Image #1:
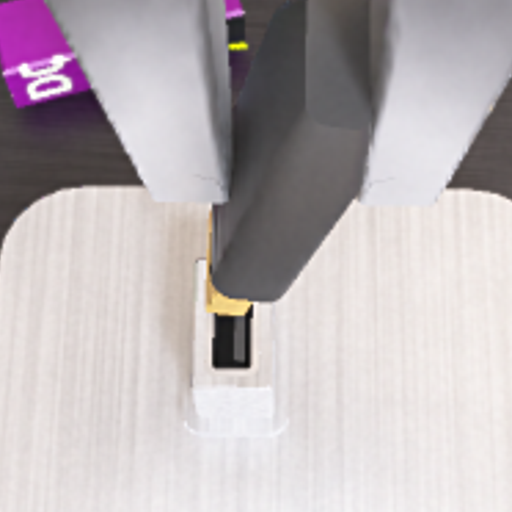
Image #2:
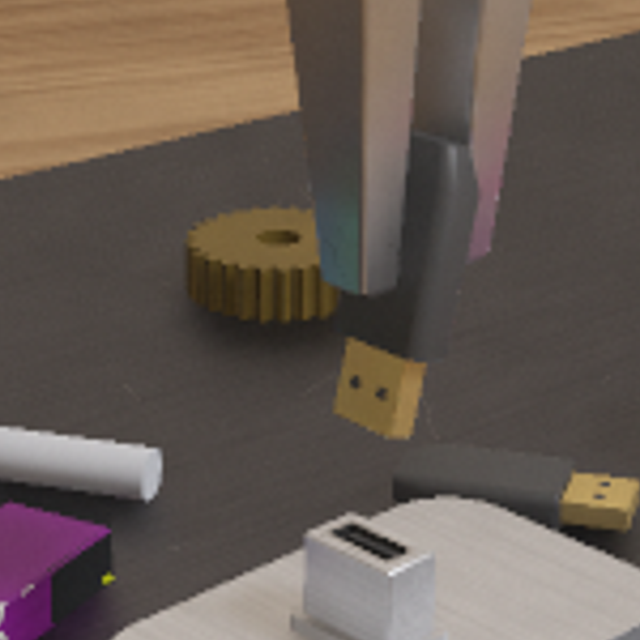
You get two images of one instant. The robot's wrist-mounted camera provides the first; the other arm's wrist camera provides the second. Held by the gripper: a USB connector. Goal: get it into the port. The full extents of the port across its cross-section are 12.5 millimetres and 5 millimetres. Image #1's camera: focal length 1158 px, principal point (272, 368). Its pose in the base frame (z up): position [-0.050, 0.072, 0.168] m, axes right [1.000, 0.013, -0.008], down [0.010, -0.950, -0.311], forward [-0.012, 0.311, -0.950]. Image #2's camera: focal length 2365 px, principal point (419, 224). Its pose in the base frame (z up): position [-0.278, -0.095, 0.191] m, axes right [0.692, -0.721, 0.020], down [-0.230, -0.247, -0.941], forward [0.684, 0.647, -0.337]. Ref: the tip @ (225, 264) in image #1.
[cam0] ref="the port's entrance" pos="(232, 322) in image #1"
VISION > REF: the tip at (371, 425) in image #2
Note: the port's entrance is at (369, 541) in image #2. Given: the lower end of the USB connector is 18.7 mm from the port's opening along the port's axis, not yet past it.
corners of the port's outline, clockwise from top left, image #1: (214, 276), (253, 276), (251, 369), (211, 369)
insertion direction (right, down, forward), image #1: [0.01, 0.31, 0.95]
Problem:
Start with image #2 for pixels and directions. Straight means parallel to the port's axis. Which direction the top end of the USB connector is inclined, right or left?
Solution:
It is inclined to the right.
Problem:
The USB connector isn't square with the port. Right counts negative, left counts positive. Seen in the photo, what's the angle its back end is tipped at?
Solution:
-11°
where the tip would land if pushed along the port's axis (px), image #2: (369, 541)
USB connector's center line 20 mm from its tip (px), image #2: (399, 291)
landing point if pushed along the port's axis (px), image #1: (232, 322)
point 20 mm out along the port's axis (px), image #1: (225, 259)
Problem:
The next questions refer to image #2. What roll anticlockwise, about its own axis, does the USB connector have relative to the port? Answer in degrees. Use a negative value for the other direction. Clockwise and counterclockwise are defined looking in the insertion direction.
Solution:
-1
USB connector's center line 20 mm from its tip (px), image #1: (269, 185)
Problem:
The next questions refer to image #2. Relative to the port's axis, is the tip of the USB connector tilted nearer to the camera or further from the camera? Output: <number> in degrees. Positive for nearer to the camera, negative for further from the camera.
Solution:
10
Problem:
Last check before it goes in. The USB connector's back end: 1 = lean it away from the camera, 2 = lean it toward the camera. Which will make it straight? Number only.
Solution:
2
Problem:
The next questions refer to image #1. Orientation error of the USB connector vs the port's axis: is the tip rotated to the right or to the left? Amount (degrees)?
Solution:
left, 15 degrees
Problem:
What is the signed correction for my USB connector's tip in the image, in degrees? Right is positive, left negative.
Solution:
15°
